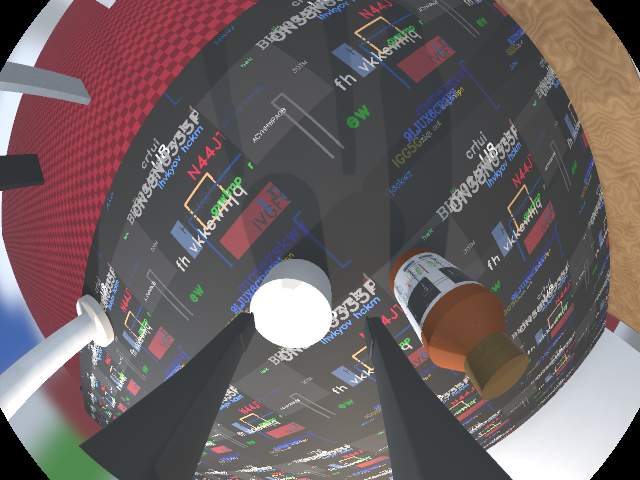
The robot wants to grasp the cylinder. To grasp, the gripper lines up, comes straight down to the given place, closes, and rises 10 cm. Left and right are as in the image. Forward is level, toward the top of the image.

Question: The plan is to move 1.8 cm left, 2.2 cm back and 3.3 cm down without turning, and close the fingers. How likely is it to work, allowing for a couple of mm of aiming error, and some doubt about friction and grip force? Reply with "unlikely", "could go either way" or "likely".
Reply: likely
